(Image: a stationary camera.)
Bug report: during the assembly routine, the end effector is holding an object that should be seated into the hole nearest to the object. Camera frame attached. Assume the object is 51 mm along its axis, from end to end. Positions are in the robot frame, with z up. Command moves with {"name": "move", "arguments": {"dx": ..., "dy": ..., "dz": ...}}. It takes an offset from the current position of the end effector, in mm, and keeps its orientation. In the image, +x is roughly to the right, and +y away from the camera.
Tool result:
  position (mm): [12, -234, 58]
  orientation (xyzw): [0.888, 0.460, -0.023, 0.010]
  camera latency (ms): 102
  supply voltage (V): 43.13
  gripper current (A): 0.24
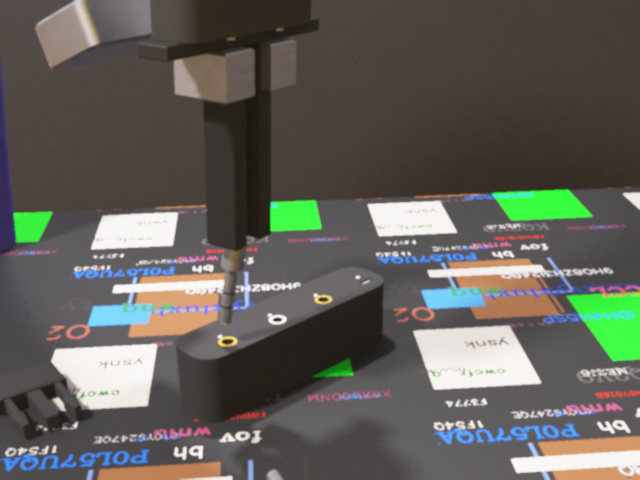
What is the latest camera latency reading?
102 ms

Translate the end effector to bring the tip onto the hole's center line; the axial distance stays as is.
{"name": "move", "arguments": {"dx": 1, "dy": 1, "dz": 0}}
